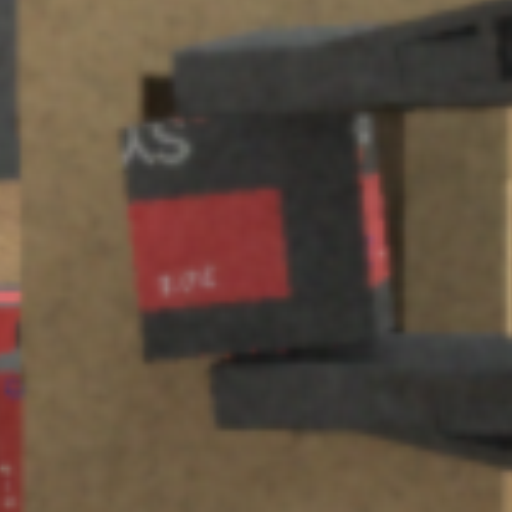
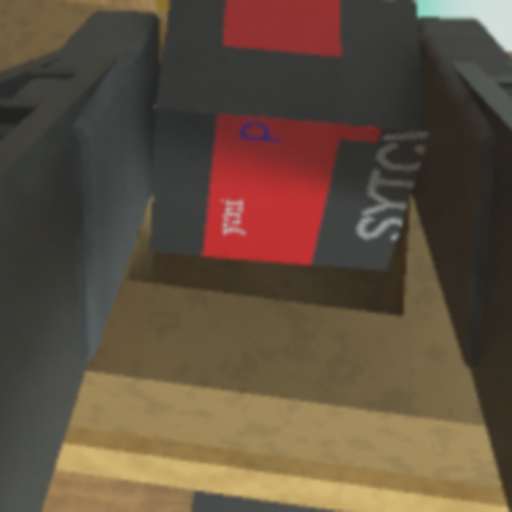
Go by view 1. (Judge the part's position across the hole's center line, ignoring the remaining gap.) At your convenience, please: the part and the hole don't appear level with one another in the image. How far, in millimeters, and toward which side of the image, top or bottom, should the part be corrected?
Toward the top, 1 mm

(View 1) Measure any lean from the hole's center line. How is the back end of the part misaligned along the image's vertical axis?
Tilted up

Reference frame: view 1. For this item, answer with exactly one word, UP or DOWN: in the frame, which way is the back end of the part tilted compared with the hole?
UP

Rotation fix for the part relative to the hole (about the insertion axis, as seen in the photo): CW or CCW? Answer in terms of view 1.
CW

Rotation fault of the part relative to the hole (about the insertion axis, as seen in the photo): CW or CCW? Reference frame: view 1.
CCW
